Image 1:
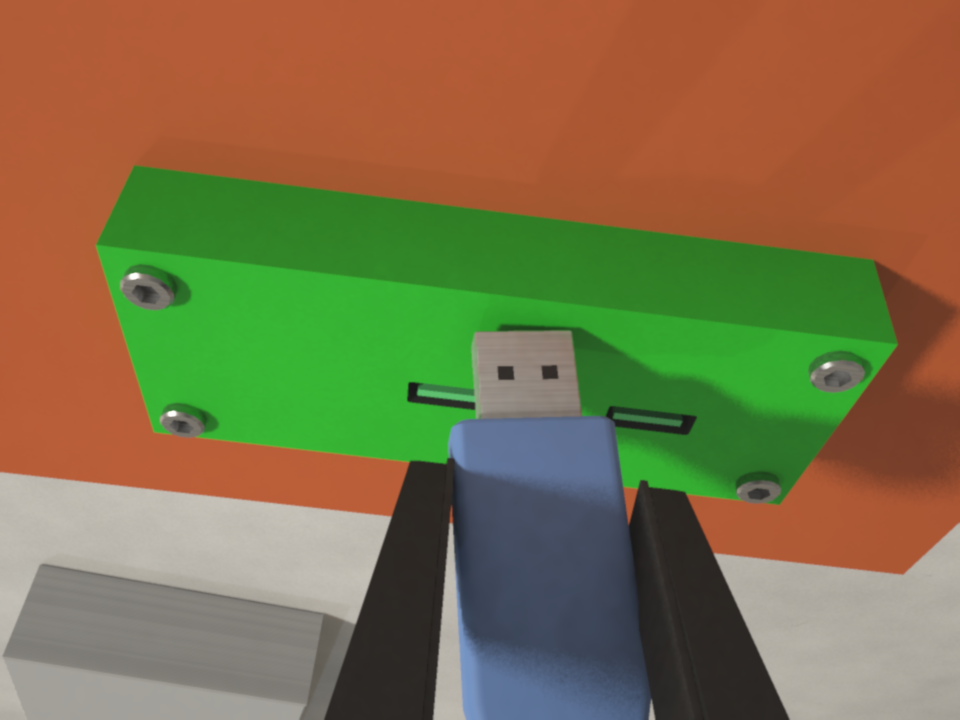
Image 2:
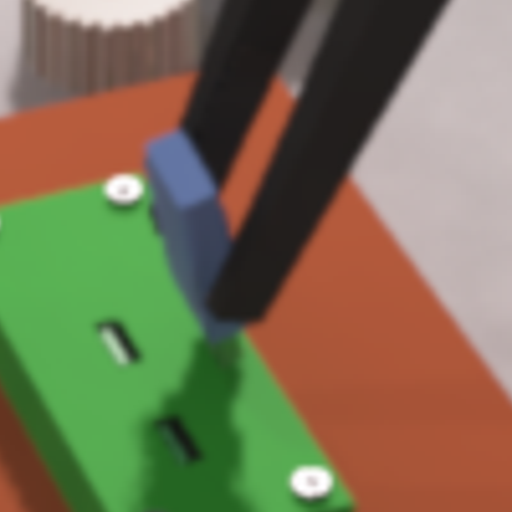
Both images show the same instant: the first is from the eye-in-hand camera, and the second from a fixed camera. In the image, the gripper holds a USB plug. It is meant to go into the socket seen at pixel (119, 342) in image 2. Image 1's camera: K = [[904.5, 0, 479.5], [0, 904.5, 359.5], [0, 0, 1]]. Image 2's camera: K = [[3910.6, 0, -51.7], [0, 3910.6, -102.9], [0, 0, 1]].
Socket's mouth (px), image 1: (452,397)
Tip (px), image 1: (521,337)
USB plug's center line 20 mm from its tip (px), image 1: (536,495)
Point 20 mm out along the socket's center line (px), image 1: (437,526)
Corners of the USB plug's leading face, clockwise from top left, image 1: (474,330), (572,329), (565,345), (470,346)
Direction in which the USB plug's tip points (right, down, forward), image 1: [-0.07, -0.91, 0.42]
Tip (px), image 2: (219,339)
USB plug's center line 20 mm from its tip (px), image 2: (203,270)
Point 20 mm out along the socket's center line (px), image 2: (119,253)
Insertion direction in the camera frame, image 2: [0.02, 0.83, 0.55]
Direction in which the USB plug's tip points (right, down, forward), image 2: [0.18, 0.67, 0.72]
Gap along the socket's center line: 2 mm
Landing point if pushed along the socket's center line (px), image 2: (219,346)
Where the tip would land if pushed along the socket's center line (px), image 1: (521,328)
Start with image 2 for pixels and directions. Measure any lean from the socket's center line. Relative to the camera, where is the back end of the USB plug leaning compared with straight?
Toward the camera
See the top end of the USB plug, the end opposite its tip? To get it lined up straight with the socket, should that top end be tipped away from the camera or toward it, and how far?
Away from the camera, 14 degrees.
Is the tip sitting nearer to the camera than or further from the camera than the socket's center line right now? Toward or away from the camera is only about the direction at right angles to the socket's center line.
Nearer
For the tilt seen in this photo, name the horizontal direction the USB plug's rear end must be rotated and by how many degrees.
Right, 9°
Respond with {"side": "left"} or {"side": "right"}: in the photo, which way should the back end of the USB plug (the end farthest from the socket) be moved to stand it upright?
{"side": "right"}
